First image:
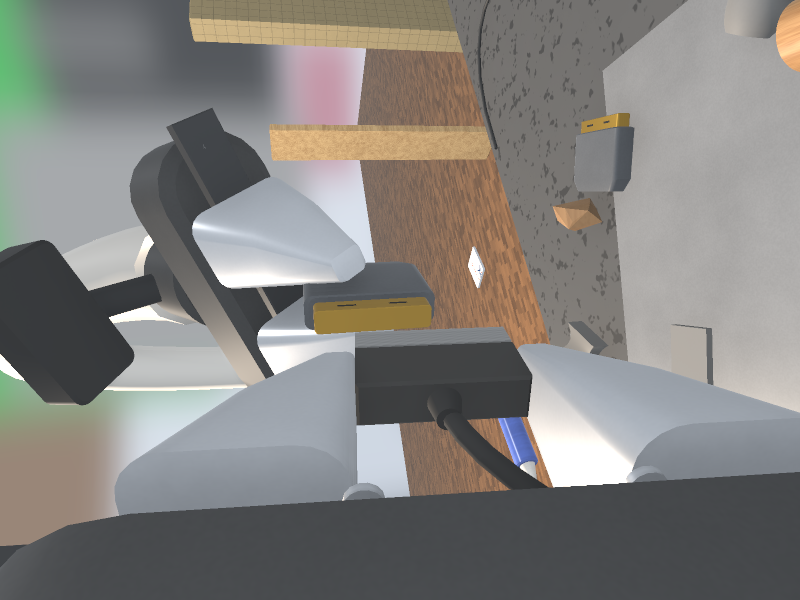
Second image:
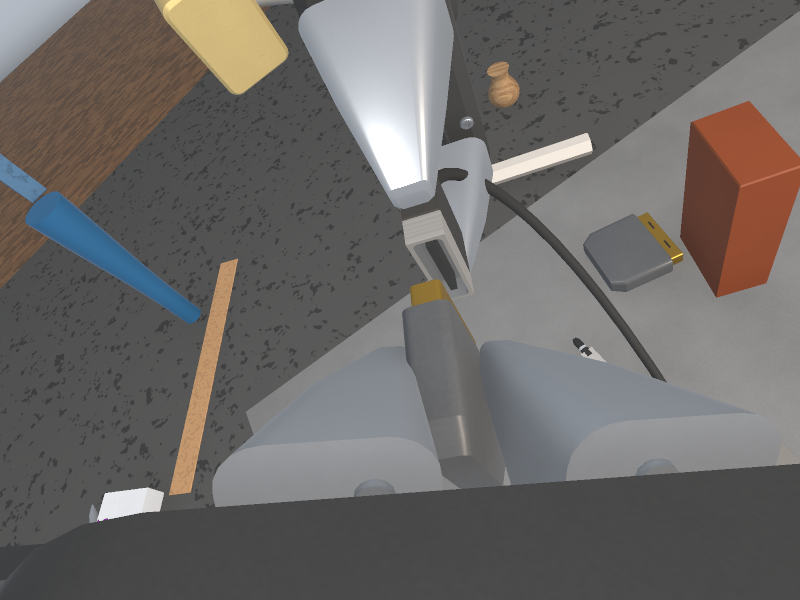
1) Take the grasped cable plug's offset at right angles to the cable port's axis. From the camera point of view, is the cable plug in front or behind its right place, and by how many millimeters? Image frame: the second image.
In front, 13 mm
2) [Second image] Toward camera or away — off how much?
13 mm toward the camera.
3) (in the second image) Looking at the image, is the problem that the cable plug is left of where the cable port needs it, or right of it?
It's left of it.
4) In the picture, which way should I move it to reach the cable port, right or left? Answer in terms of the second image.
right
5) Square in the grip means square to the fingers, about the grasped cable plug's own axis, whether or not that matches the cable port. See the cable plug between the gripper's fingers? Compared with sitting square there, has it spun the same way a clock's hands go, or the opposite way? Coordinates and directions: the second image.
It has spun the opposite way to a clock's hands, by 22°.
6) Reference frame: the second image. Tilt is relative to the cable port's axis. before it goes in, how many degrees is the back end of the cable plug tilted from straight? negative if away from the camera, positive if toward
+6°
